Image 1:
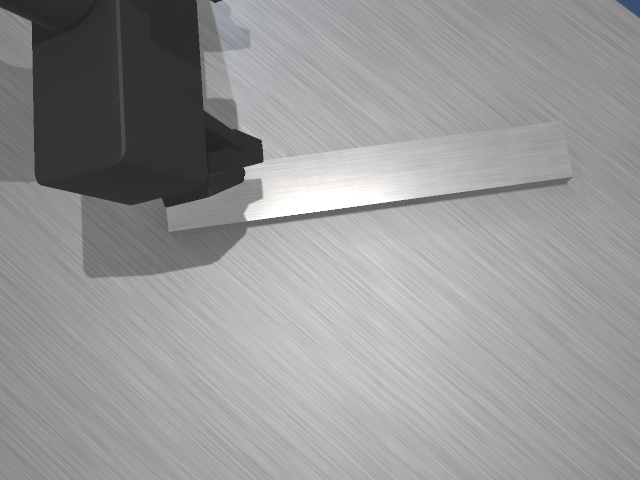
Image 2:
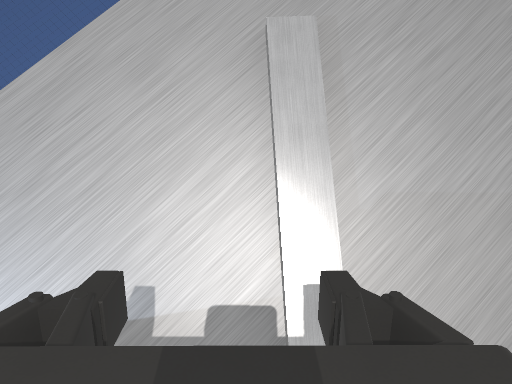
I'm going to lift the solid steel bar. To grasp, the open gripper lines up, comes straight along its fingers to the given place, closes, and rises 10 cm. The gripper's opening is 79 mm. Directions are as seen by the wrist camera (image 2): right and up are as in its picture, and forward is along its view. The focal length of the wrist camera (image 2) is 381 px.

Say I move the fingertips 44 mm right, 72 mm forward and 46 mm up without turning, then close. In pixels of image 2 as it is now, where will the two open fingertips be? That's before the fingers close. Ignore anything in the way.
(240, 186) and (372, 186)

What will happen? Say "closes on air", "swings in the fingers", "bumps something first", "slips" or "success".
success

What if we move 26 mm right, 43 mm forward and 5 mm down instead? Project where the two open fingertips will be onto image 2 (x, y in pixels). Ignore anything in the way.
(203, 281) and (354, 281)

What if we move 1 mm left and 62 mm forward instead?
(160, 265) and (299, 265)

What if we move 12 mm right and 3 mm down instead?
(154, 301) and (347, 301)
